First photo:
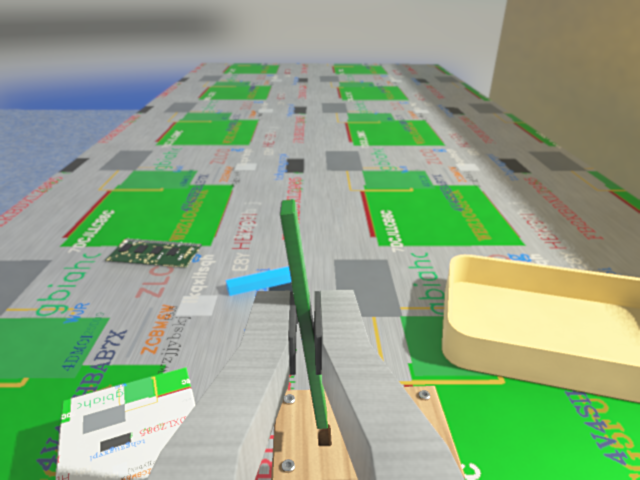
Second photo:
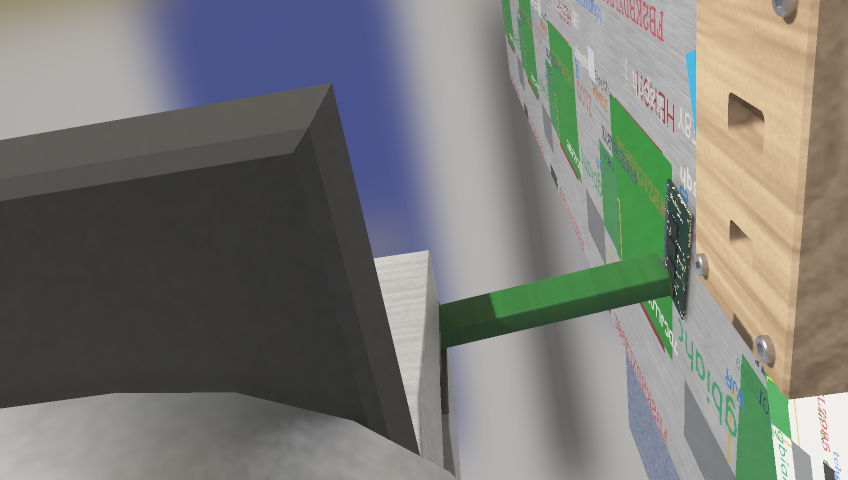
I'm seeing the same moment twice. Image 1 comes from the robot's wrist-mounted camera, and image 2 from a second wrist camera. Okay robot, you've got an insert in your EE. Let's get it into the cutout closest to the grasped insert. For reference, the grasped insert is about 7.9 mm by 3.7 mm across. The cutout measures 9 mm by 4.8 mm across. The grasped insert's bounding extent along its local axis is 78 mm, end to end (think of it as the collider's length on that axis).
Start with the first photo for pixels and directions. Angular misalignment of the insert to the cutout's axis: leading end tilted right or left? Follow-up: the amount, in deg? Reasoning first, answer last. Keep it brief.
Leading end at (322,419)
50 mm back along its center line: (302,297)
If it were straight, that would be at (323,297)
The difference has a component of 21.7 px left
At about 3.63 px/mm, that's 21.7 / 3.63 = 6.0 mm
Its back end leans asin(6.0 / 50) = 7° that way, so its leading end points right
=> right, 7°
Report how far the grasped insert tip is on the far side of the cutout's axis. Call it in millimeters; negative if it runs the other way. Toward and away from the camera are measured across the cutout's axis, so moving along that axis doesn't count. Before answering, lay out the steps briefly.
The first photo: leading end at (322,419), cutout at (324,435)
The second photo: leading end at (665,272), cutout at (740,243)
Let g be the gap along the axis, d the offset away from the first photo's camera, and s the offset to the right in the first photo
s ≈ -0.9 mm
In the first photo it looks 4.7 mm out along the axis: 0.6 g + 0.8 d = 4.7
In the second photo it looks 11.4 mm out along the axis: 0.94 g + 0.28 d - 0.19 s = 11.4
Solving: g = 13.1 mm, d = -4.0 mm
=> -4.0
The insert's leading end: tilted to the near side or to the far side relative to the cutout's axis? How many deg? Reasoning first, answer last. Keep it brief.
Leading end at (322,419)
50 mm back along its center line: (302,297)
If it were straight, that would be at (323,297)
The difference has a component of 0.7 px to the far side
At about 2.21 px/mm, that's 0.7 / 2.21 = 0.3 mm
Its back end leans asin(0.3 / 50) = 0° that way
=> 0°
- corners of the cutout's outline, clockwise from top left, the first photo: (317,424), (330,424), (332,446), (318,446)
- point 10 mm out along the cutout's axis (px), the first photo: (324,415)
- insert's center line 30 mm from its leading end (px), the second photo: (480,317)
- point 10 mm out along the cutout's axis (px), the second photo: (677,252)
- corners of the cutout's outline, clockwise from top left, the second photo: (729,217), (753,242), (752,269), (729,243)
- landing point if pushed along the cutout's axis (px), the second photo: (750,260)
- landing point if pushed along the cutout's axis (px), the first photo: (321,445)
